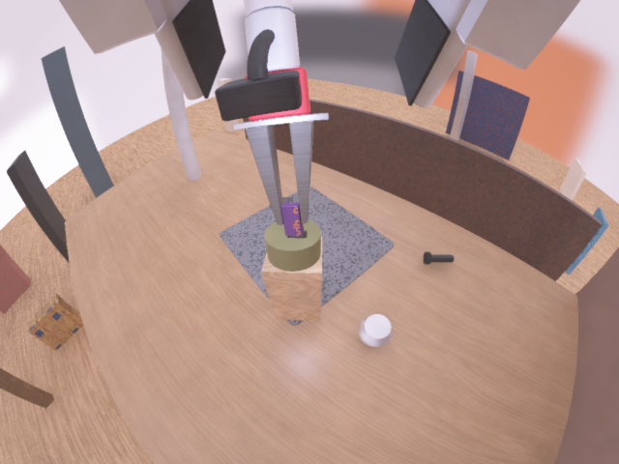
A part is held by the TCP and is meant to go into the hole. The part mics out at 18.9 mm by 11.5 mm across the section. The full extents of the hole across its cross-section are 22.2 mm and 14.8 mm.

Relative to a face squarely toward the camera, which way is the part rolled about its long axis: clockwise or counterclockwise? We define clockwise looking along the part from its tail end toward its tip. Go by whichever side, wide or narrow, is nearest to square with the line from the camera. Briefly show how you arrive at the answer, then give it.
Across its tip, its midline runs from x=287, y=233 to x=302, y=234
Square to the camera, that would run from x=287, y=235 to x=302, y=233
So it's rolled about 21° clockwise
Answer: clockwise
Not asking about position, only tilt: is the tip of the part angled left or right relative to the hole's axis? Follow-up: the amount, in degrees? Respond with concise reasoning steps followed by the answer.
Tip at x=294, y=234
30 mm back along its center line: x=291, y=209
If it were straight, that would be at x=293, y=211
The difference has a component of 1.8 px left
At about 0.94 px/mm, that's 1.8 / 0.94 = 1.9 mm
Its tail end leans asin(1.9 / 30) = 4° that way, so its tip points right
Answer: right, 4°
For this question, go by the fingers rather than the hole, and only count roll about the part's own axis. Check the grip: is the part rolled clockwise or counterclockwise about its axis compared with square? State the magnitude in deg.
clockwise, 11°
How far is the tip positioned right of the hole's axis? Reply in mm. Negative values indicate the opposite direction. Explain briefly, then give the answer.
Tip at x=294, y=234, hole at x=297, y=234
Gap along the axis ≈ 1.4 mm
Pushed straight in, it lands at x=294, y=235
Its miss has a component of 2.5 px left
Scale that way ≈ 0.89 px/mm
Offset = 2.5 / 0.89 = 2.8 mm
Answer: -2.8
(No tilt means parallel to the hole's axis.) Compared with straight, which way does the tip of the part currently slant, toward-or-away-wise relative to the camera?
Toward the camera
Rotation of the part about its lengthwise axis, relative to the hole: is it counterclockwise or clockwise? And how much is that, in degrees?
clockwise, 11°
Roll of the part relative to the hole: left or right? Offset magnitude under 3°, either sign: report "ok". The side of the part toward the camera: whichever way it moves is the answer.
left
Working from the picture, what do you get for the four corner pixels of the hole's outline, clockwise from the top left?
x=288, y=230, x=307, y=230, x=306, y=238, x=286, y=237
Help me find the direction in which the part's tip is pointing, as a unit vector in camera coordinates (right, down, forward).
[0.09, 0.87, 0.49]
